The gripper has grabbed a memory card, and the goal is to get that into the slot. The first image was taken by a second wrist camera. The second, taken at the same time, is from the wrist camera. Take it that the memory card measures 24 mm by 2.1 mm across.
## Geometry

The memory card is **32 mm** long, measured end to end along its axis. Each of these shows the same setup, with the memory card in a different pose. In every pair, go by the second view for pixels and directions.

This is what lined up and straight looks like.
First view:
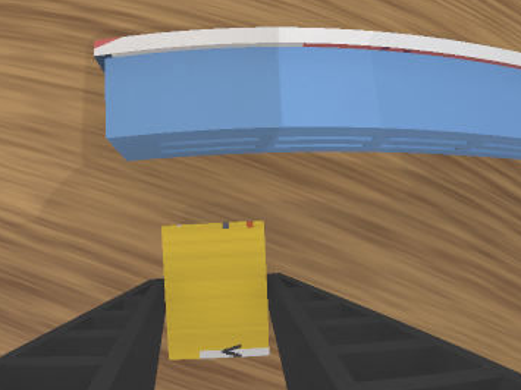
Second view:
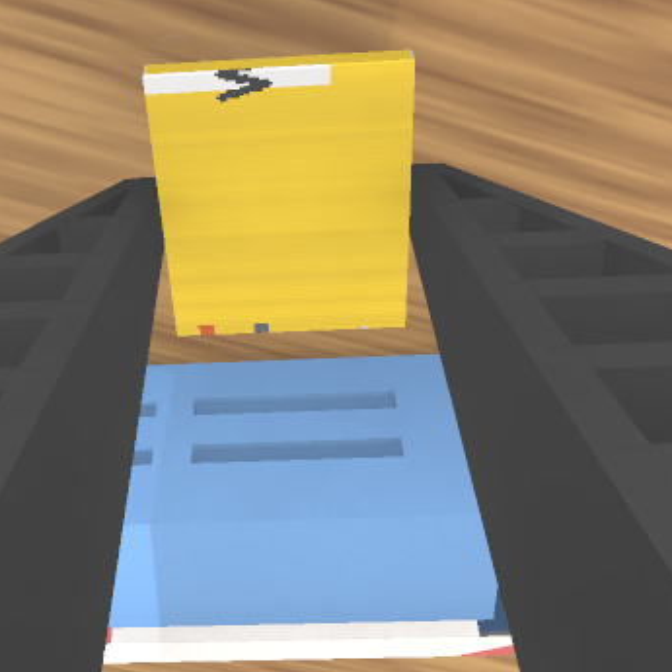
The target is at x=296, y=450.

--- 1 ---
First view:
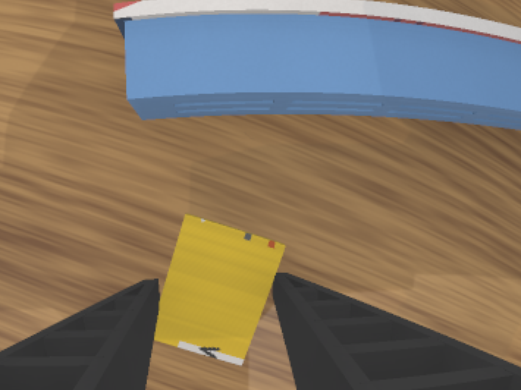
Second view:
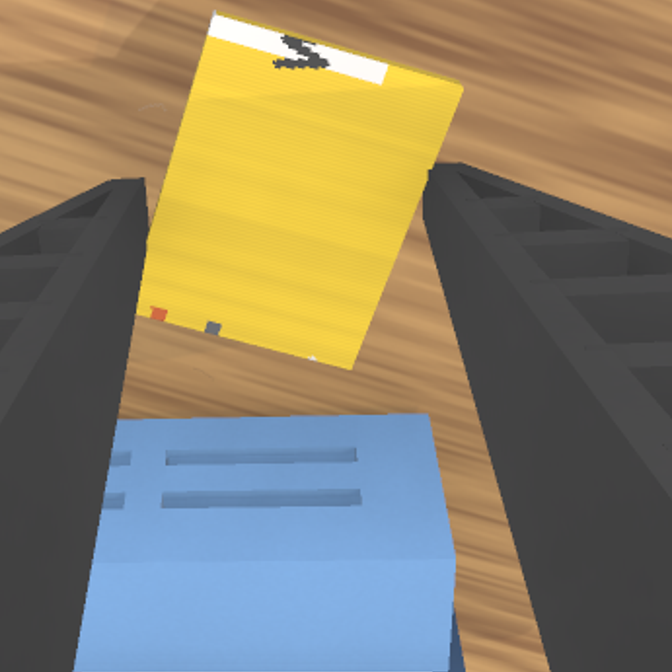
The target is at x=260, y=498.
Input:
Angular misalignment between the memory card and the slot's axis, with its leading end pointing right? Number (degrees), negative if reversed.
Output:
-20
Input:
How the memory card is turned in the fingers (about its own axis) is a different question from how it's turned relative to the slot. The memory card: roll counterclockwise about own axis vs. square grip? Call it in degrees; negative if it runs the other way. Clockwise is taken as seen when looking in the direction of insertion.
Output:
+1
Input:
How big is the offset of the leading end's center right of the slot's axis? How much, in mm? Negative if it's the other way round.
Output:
-1.2
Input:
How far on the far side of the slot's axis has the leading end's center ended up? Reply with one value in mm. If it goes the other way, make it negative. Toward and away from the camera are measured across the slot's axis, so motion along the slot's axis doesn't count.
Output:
-7.7
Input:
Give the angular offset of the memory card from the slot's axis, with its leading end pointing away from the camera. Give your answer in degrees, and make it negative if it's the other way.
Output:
-6
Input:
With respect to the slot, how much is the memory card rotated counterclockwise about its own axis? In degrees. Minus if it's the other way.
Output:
+1
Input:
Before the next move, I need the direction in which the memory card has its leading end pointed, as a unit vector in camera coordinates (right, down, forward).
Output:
[-0.28, 0.88, 0.39]
